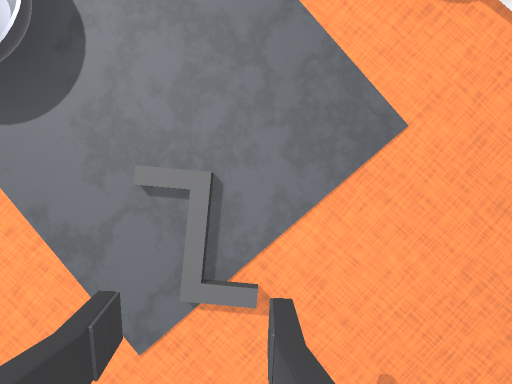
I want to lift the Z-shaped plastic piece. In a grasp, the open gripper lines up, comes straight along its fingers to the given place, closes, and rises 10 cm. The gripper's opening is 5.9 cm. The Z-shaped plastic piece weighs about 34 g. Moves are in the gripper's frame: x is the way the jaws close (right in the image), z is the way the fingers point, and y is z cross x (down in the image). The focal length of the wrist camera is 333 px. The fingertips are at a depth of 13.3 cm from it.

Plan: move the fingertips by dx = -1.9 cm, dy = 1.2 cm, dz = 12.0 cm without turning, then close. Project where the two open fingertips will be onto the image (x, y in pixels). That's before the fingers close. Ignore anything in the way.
[162, 234] and [240, 237]

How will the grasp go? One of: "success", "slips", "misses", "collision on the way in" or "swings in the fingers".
success

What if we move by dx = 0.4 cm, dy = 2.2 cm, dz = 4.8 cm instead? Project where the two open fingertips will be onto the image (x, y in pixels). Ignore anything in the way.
[167, 299] and [273, 304]
